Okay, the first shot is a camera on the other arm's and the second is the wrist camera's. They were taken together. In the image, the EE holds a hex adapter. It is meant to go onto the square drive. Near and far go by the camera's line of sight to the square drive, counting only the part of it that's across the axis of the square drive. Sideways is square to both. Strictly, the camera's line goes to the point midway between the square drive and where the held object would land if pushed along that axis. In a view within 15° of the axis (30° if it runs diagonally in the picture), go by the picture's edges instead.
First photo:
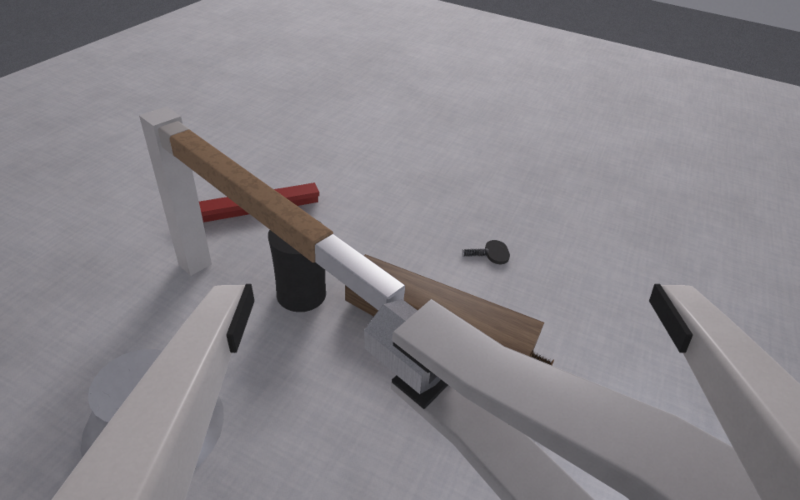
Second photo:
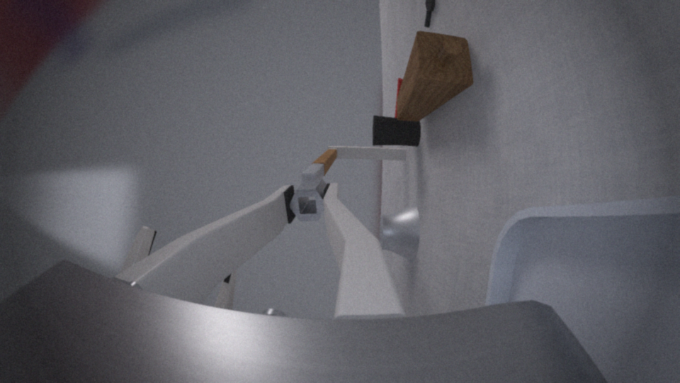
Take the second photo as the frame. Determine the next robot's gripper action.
Turn the hex adapter 5° clockwise, as seen from its tail end. Move the hex adapter 5 mm left and 8 mm up in the image. Then push it straight on.
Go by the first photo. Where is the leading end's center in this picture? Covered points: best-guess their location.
[382, 323]
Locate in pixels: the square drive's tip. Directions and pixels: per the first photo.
[396, 301]
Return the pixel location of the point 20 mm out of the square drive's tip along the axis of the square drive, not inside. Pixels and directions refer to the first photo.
[439, 333]
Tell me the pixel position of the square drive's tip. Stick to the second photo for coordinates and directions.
[308, 180]
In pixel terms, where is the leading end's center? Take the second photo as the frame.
[315, 192]
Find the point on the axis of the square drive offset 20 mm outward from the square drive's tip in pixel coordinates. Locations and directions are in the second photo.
[301, 188]
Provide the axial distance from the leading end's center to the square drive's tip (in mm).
1 mm
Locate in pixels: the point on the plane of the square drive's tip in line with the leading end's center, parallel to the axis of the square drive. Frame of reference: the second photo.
[315, 192]
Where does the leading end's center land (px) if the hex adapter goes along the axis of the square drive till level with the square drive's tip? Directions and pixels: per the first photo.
[380, 321]
